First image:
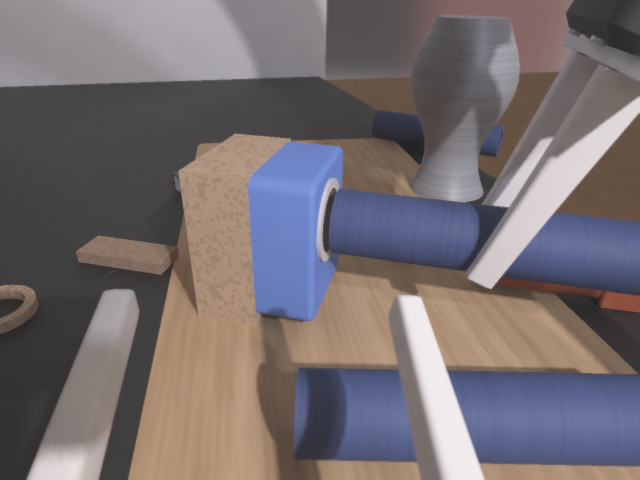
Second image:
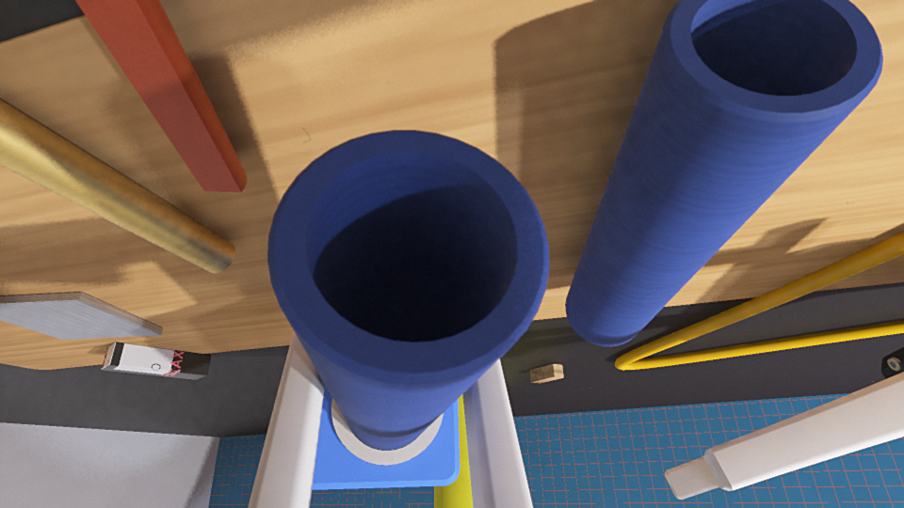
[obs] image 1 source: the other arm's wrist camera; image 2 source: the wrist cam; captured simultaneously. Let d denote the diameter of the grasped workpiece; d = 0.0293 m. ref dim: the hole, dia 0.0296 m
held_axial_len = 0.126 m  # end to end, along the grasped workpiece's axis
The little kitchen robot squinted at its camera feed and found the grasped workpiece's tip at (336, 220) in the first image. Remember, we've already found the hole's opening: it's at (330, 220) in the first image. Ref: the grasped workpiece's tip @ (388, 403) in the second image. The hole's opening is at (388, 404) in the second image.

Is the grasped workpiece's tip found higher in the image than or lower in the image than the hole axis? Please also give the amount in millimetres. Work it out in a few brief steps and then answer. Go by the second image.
Leading end at (388, 403), hole at (388, 404)
Gap along the axis ≈ 2.7 mm
Pushed straight in, it lands at (388, 404)
Its miss has a component of 0.2 px toward the bottom of the picture
Scale that way ≈ 3.03 px/mm
Offset = 0.2 / 3.03 = 0.1 mm
Answer: 0.1 mm lower
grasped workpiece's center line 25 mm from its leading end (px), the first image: (391, 227)
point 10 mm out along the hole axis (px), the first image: (352, 222)
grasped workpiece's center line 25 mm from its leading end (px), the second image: (390, 391)
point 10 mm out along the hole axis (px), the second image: (389, 400)
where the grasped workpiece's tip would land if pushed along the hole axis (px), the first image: (330, 220)
